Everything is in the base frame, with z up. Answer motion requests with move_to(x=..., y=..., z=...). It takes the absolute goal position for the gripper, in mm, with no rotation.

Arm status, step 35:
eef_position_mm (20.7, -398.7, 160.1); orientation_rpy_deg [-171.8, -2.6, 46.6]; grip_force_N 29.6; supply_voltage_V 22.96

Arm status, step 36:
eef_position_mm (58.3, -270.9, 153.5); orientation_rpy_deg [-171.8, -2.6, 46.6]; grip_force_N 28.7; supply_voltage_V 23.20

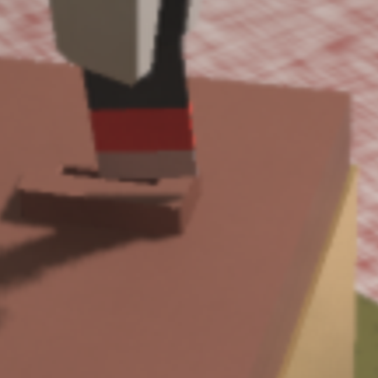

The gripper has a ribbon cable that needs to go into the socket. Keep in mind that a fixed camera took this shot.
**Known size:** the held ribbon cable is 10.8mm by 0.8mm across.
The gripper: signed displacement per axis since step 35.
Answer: (37.6, 127.8, -6.6)
